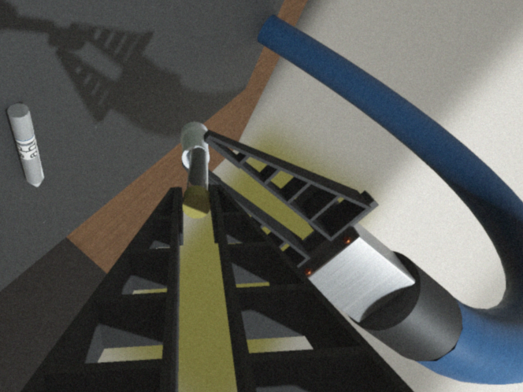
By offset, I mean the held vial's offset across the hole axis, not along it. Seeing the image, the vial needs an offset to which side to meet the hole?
The left

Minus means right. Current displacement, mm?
-2 mm

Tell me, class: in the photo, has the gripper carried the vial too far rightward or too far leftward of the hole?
It has carried it too far rightward.

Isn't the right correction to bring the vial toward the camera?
No

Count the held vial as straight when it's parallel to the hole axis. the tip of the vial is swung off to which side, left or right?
right
